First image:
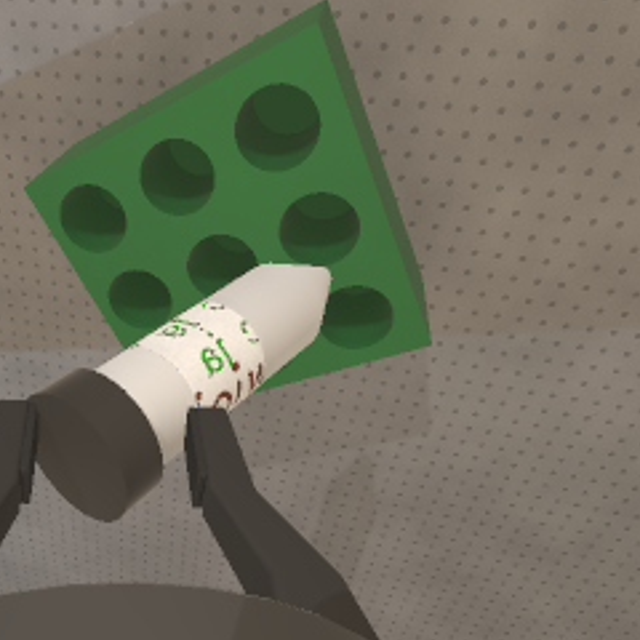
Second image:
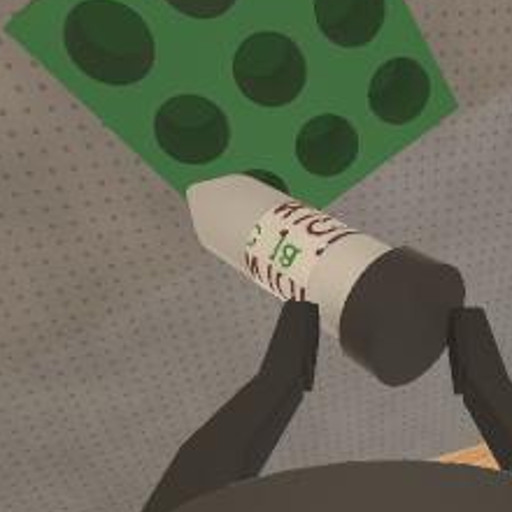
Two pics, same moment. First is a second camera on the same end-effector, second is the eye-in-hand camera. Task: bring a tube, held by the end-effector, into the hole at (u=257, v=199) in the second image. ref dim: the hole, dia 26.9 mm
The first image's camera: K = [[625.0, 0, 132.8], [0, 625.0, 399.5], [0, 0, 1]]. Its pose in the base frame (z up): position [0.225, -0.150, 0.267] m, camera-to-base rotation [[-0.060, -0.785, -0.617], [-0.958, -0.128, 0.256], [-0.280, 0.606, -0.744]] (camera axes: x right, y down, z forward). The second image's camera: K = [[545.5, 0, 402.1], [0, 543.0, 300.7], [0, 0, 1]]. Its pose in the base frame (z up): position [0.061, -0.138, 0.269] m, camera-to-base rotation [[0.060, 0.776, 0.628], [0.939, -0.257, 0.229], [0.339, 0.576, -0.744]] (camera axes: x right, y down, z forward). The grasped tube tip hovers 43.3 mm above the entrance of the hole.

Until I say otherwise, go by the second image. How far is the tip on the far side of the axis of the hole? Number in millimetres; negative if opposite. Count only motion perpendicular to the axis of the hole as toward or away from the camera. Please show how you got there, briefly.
The second image: tip at [195, 193], hole at [257, 199]
The first image: tip at [321, 277], hole at [276, 129]
Let g be the gap along the axis, d the offset away from the second image's camera, and s the offset to the right in the second image
s ≈ -20.5 mm
In the second image it looks -6.9 mm out along the axis: 0.44 g + 0.89 d + 0.09 s = -6.9
In the first image it looks 32.0 mm out along the axis: 0.27 g - 0.93 d + 0.26 s = 32.0
Solving: g = 43.9 mm, d = -27.4 mm
=> -27.4
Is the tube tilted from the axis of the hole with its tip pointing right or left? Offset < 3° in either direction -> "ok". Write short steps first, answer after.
Tip at [195, 193]
50 mm back along its center line: [290, 248]
If it were straight, that would be at [207, 277]
The difference has a component of 87.5 px right
At about 3.98 px/mm, that's 87.5 / 3.98 = 22.0 mm
Its tail end leans asin(22.0 / 50) = 26° that way, so its tip points left
=> Left
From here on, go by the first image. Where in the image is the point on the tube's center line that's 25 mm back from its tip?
[273, 312]
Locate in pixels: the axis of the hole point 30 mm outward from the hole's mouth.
[265, 159]
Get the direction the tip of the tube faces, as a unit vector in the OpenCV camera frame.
[0.67, -0.48, 0.56]
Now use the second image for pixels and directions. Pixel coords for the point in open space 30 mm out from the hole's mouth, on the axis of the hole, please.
[268, 233]
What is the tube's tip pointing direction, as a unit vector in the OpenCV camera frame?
[-0.72, -0.41, 0.56]
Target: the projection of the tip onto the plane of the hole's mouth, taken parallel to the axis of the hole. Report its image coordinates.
[189, 144]
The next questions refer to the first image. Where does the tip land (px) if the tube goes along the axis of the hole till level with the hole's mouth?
[328, 218]
